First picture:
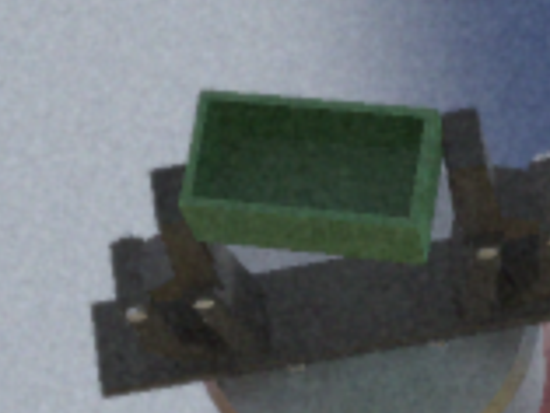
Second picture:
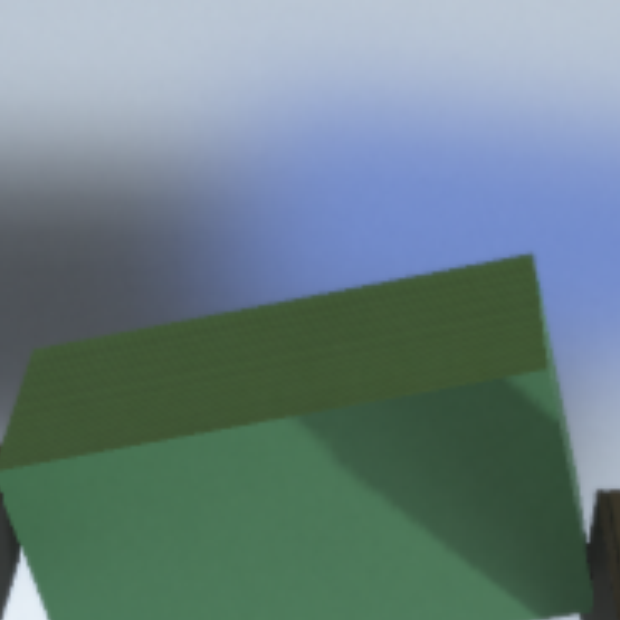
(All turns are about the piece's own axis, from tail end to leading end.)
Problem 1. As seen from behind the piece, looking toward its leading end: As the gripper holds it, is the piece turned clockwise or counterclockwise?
counterclockwise
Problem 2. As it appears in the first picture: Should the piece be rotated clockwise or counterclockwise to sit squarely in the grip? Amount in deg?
counterclockwise, 17 degrees
